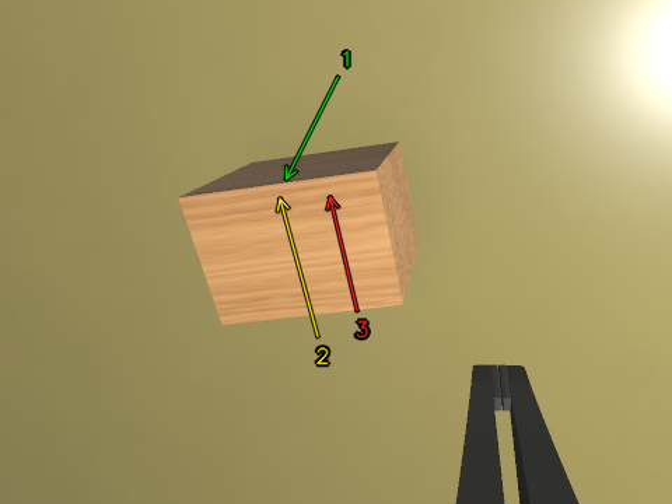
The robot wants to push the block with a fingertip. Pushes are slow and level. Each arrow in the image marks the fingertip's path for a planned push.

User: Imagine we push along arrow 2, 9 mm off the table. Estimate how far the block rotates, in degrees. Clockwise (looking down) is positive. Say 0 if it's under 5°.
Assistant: 44
